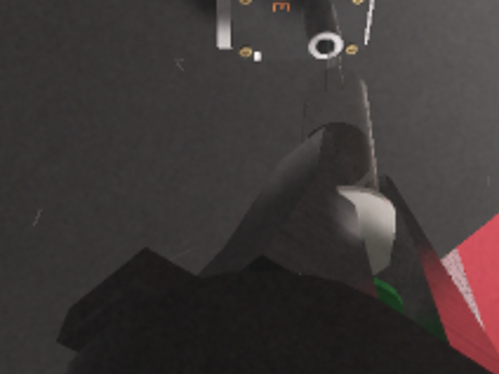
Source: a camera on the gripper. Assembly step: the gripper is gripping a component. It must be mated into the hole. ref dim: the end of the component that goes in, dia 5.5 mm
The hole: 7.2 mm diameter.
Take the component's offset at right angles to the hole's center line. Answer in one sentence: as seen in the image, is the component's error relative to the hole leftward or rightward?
Its error is rightward.

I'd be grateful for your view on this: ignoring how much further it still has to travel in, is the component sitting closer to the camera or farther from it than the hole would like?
farther

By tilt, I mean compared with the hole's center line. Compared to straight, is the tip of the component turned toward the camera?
No

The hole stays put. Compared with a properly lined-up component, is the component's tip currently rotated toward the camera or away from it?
The tip is rotated 8° away from the camera.

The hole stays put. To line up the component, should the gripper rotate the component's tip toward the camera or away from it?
Rotate the tip 8° toward the camera.

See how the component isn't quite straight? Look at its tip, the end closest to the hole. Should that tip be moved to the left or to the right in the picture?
Left
